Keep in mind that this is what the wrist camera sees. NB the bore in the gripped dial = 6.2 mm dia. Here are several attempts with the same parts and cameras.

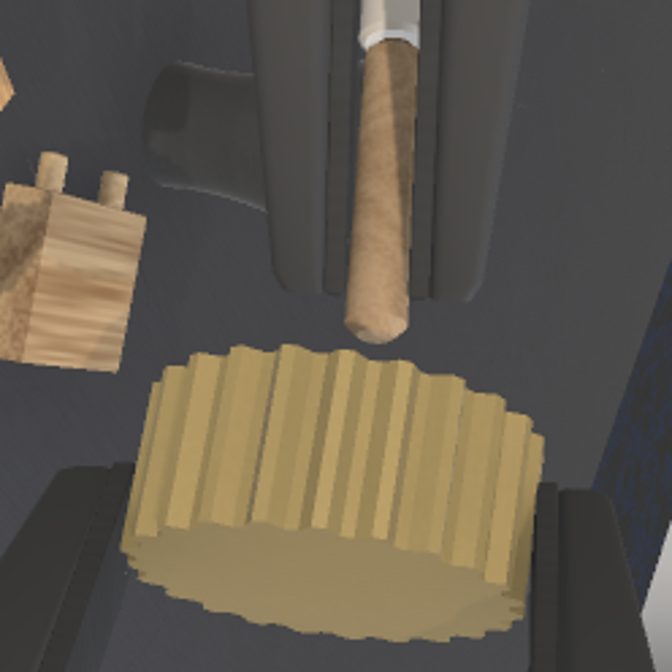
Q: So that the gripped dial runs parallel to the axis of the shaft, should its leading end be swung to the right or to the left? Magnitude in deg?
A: Left, 5 deg

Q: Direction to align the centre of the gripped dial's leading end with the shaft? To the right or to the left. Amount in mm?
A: Right, 1.7 mm
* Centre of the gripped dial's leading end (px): (349, 425)
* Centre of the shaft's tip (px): (374, 336)
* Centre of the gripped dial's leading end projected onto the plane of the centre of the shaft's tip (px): (357, 322)

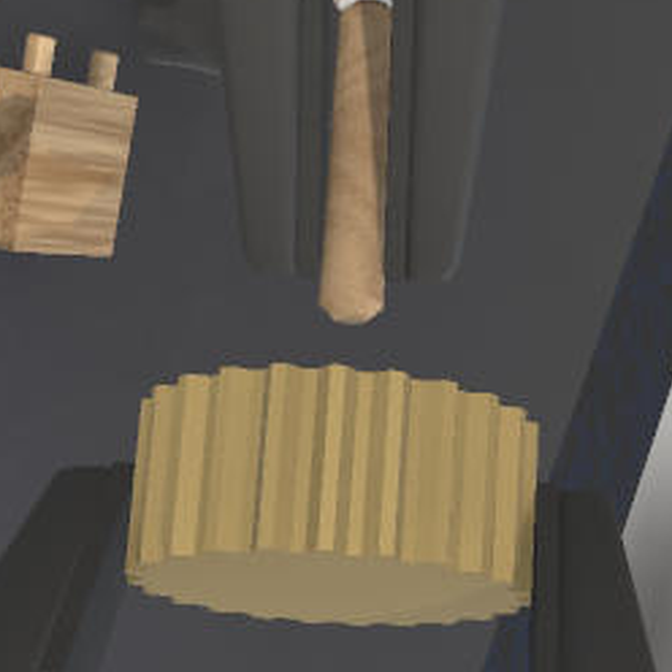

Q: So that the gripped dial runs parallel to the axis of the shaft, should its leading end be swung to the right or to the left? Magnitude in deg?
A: 0 deg

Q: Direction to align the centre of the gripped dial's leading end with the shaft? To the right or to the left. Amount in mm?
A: 0.0 mm

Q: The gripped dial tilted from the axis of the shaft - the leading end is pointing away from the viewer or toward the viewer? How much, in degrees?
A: 0 deg
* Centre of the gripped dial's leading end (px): (342, 423)
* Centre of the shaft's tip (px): (349, 317)
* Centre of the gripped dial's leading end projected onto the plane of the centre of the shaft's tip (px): (349, 317)

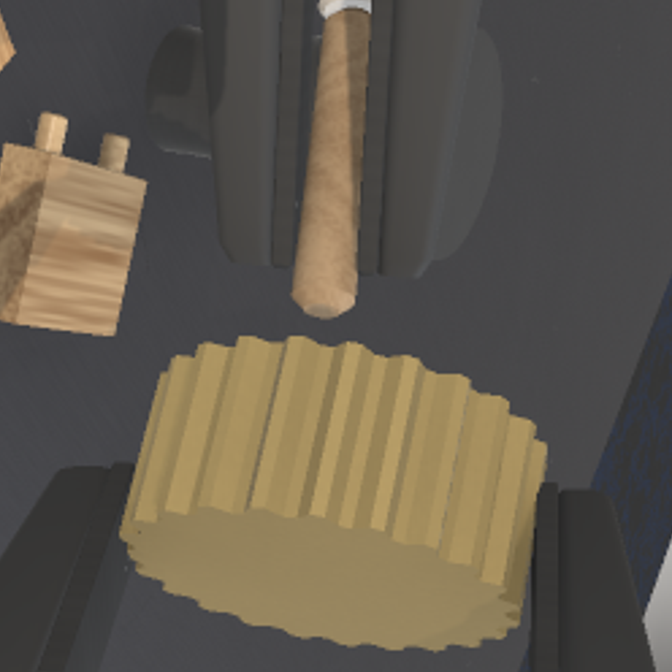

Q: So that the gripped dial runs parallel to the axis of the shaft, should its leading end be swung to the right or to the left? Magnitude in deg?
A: Left, 6 deg

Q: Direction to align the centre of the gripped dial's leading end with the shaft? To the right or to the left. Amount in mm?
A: Left, 4.1 mm

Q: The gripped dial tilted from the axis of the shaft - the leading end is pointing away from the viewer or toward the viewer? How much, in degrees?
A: Away, 3 deg
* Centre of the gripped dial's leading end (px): (354, 426)
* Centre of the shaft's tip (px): (321, 310)
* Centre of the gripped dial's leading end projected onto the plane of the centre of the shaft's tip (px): (366, 314)

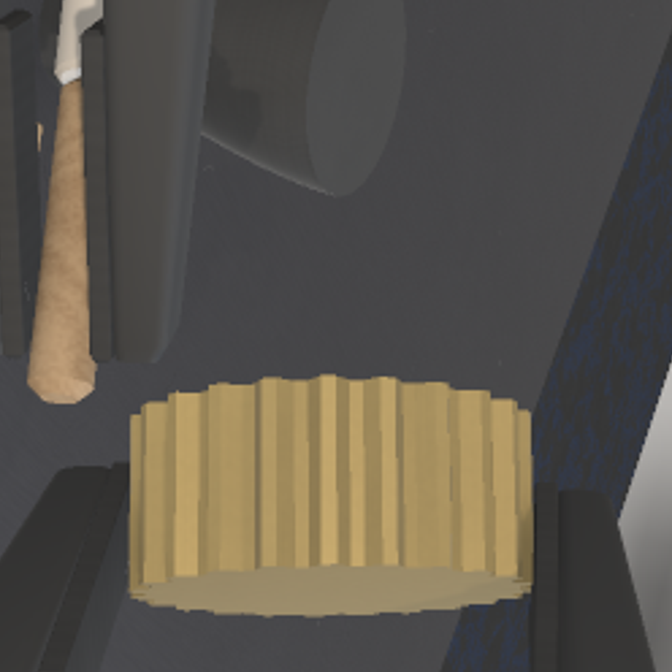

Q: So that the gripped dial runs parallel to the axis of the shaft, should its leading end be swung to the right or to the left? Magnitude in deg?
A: Right, 5 deg

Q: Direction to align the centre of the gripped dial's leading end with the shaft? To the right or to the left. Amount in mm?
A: Left, 24.6 mm

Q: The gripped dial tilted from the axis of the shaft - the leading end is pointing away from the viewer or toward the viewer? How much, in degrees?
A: Toward, 3 deg
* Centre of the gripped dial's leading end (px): (333, 423)
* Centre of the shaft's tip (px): (58, 398)
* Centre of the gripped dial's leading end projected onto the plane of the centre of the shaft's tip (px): (334, 404)

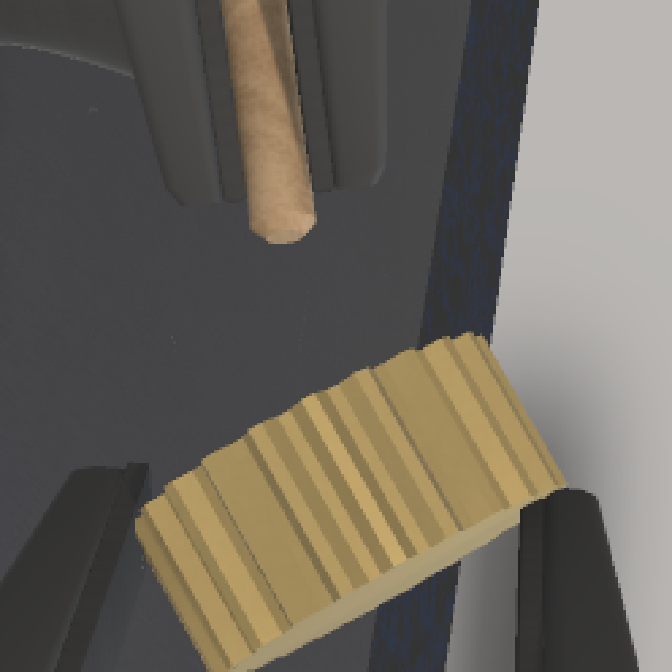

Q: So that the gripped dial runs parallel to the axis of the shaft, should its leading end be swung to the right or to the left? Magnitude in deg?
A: Right, 21 deg

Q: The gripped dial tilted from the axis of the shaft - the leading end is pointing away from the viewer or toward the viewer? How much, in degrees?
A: Toward, 4 deg
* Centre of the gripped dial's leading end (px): (310, 434)
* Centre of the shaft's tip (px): (285, 237)
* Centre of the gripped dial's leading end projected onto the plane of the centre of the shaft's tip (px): (285, 249)
